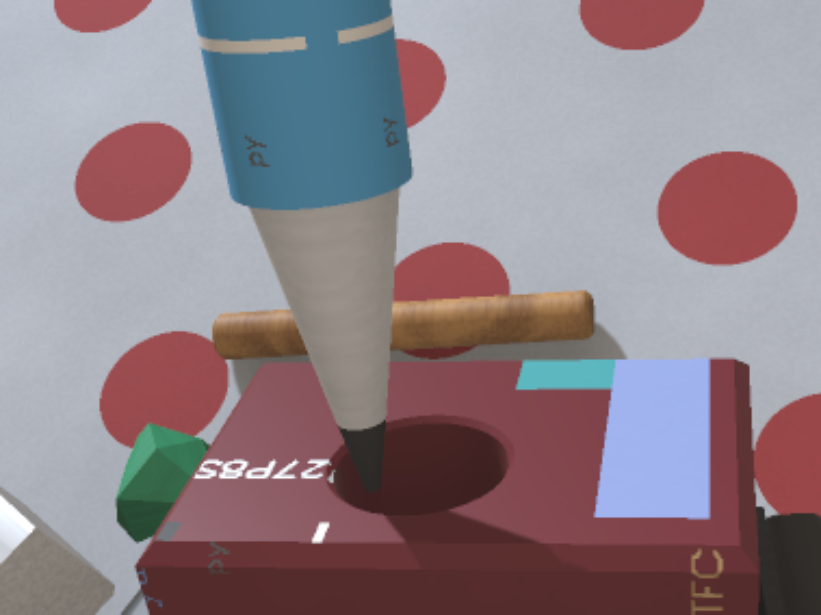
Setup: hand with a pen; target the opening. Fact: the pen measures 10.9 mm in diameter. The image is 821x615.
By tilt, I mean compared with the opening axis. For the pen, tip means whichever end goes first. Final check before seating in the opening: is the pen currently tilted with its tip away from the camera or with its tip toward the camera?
It is tilted with its tip 4° toward the camera.

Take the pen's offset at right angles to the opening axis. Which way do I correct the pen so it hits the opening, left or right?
right

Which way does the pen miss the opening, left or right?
left

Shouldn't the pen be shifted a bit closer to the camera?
No

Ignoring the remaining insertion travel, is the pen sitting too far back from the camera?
No.

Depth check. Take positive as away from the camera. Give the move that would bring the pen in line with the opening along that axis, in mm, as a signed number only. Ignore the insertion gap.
+2.7
